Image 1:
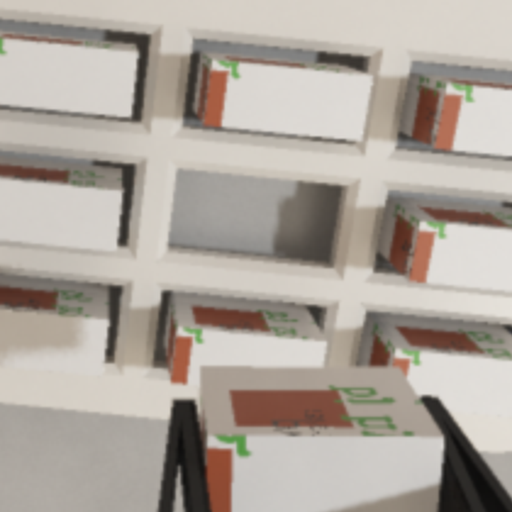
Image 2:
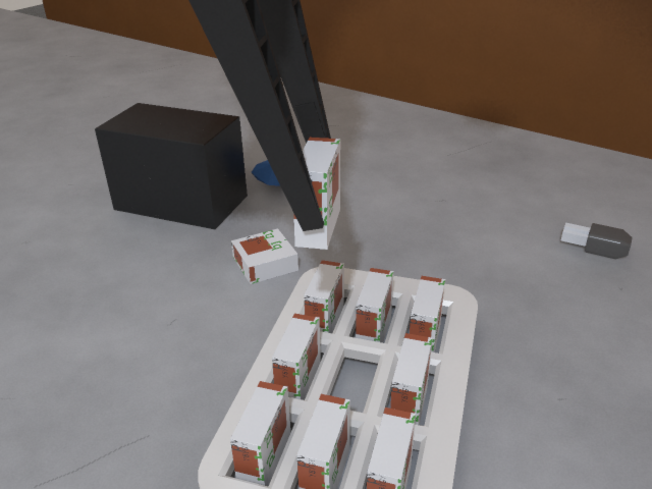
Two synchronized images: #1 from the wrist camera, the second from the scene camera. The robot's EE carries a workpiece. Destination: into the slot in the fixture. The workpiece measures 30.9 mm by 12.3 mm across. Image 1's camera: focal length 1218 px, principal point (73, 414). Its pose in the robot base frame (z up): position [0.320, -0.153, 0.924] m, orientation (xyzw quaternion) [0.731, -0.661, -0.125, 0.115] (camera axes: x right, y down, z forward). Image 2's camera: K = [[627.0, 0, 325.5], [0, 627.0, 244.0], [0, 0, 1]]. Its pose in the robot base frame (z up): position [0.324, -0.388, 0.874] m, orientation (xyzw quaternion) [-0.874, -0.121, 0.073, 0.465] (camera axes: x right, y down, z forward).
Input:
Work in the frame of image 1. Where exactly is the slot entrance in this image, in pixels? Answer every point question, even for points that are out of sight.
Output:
(257, 220)
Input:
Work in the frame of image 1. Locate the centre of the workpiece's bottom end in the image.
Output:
(297, 403)
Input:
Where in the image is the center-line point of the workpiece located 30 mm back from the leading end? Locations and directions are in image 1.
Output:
(321, 475)
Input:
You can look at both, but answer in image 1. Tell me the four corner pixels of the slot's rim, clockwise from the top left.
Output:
(177, 169), (349, 187), (335, 270), (166, 253)
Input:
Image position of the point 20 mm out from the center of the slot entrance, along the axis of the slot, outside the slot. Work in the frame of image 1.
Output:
(268, 239)
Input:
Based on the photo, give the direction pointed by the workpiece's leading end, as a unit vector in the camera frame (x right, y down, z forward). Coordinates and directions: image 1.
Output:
[0.07, -0.33, 0.94]
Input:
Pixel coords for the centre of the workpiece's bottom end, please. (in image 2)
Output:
(318, 227)
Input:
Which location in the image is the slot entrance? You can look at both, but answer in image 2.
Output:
(353, 375)
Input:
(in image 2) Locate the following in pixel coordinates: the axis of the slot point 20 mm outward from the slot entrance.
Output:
(353, 343)
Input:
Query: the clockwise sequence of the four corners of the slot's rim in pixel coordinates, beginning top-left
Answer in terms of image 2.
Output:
(344, 345), (380, 352), (363, 409), (322, 401)
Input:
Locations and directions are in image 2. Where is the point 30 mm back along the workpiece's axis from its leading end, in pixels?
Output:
(317, 157)
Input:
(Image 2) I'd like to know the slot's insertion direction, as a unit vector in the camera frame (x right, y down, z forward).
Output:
[0.02, 0.83, 0.56]
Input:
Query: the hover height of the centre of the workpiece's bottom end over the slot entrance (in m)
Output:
0.0775 m
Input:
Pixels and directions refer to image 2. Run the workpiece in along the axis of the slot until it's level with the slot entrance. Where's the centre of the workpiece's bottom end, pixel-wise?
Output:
(322, 369)
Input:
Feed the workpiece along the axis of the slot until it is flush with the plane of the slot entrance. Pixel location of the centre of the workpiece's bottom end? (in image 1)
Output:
(246, 287)
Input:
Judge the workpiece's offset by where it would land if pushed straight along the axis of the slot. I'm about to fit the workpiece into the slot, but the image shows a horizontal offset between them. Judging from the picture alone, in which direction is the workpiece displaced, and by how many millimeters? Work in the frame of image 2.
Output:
Left, 14.1 mm.
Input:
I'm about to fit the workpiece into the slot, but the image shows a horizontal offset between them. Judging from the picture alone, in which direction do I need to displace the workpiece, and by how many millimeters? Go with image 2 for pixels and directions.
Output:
Right, 14.1 mm.
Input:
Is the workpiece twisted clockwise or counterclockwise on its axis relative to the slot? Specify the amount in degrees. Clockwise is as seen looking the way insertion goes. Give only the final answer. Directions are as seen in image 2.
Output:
Counterclockwise, 6°
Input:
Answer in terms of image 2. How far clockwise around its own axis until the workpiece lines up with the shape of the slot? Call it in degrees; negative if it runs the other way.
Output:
+6
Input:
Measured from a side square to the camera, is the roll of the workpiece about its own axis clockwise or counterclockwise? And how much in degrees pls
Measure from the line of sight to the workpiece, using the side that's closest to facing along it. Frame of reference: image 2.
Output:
Clockwise, 11°
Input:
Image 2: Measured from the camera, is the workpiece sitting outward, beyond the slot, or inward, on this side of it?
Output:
Outward
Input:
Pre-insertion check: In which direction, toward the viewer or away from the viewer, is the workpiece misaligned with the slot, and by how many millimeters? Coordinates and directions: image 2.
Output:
Away from the viewer, 4.2 mm
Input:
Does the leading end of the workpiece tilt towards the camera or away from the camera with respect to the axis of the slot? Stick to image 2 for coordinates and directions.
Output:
Towards
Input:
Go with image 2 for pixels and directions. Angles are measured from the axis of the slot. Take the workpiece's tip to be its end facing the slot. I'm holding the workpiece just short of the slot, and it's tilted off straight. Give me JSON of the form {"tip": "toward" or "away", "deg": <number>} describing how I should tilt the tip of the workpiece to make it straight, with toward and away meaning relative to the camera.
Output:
{"tip": "away", "deg": 2}
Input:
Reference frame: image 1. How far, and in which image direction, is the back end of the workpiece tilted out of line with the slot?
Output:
2° to the left
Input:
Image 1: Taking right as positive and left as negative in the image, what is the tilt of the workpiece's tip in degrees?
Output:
2°
